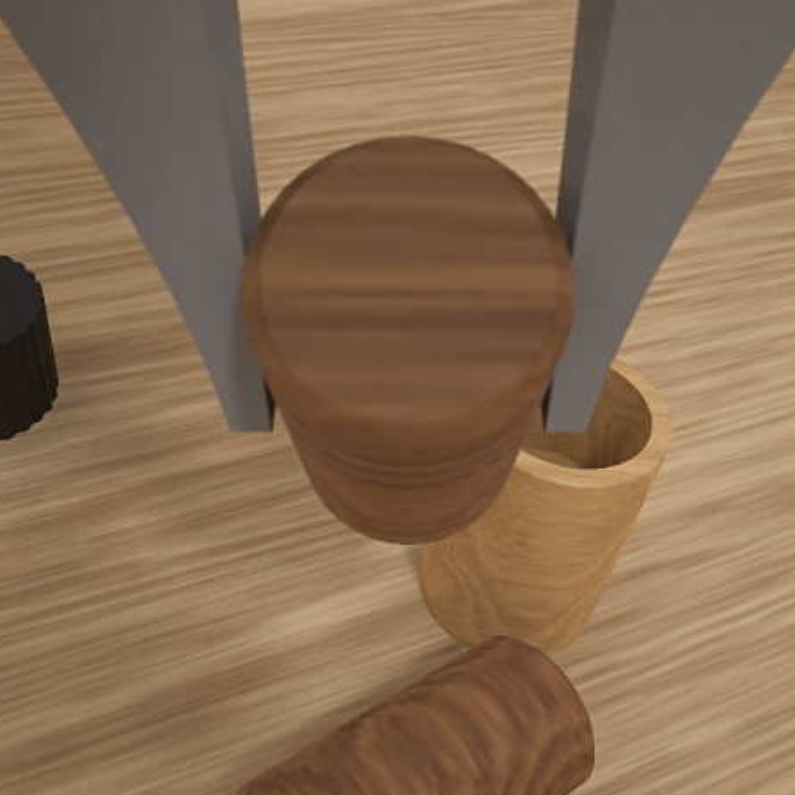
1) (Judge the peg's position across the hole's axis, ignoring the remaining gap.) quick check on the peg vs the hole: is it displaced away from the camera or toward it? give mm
toward the camera, 35.0 mm

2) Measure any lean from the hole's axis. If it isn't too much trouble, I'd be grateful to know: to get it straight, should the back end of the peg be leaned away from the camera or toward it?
Away

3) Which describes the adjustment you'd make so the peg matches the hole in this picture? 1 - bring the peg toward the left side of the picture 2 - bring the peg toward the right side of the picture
2

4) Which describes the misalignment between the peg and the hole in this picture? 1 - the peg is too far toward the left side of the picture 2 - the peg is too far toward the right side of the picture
1
